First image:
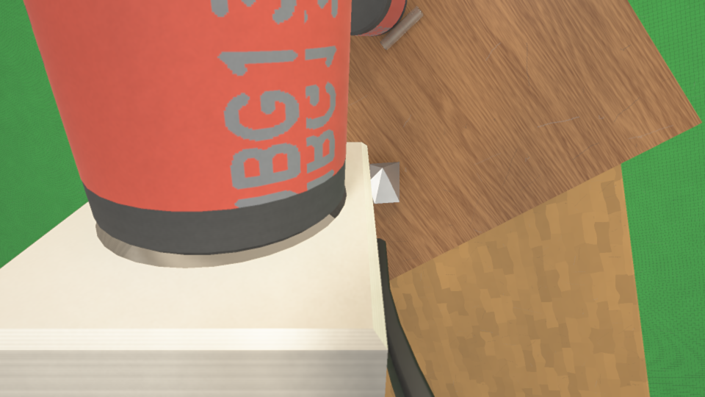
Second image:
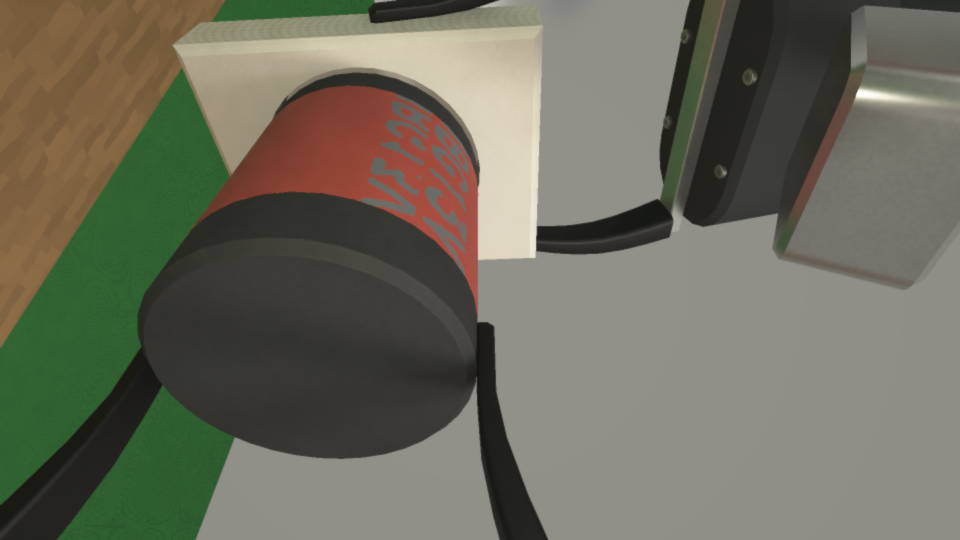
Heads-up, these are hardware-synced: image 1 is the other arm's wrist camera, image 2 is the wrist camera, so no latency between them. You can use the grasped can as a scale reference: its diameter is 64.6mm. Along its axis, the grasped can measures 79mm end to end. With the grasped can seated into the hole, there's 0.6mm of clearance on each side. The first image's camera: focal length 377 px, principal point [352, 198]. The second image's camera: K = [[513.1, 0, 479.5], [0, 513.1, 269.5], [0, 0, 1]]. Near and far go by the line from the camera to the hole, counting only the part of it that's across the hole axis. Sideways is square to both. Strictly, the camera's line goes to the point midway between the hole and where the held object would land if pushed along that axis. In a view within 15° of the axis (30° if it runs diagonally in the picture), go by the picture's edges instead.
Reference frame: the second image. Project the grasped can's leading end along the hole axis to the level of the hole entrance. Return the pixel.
[375, 172]
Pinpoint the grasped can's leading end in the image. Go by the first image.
[229, 190]
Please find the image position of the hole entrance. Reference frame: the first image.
[230, 195]
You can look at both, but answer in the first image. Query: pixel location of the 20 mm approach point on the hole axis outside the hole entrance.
[219, 126]
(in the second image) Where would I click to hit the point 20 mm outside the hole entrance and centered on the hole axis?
[365, 209]
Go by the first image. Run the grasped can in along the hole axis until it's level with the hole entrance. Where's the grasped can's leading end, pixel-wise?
[230, 195]
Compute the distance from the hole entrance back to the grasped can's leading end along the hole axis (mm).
1.4 mm
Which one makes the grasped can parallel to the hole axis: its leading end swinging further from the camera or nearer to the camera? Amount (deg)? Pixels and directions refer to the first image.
Nearer, 1 degree
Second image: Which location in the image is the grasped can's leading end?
[374, 174]
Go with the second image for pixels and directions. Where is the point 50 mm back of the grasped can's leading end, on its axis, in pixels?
[341, 280]
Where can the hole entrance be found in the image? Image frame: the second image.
[375, 172]
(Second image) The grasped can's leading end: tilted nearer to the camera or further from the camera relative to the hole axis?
Further
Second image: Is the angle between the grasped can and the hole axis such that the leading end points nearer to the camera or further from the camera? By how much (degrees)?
Further, 2 degrees
